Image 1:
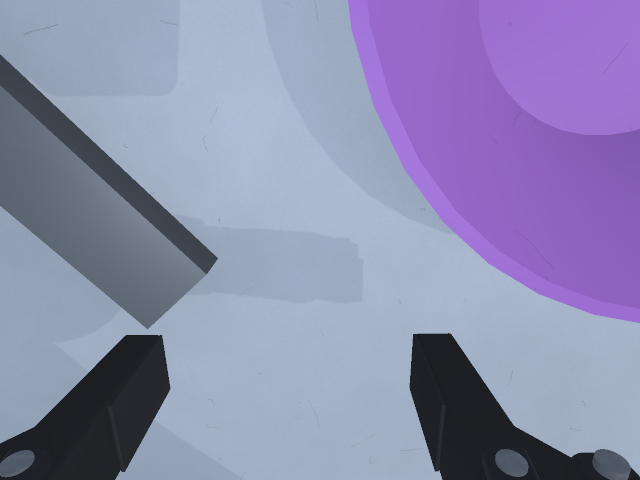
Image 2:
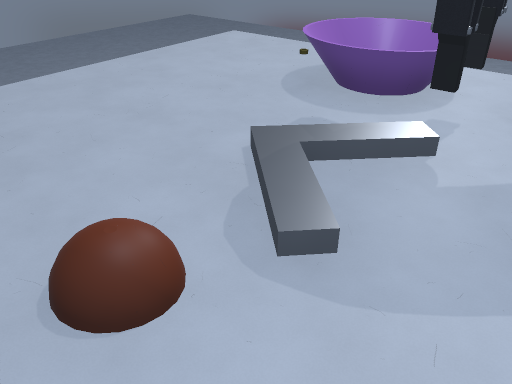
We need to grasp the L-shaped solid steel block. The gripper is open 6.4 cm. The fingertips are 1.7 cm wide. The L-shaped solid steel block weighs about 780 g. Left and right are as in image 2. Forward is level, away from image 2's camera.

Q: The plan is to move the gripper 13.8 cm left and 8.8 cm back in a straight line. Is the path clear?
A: Yes.
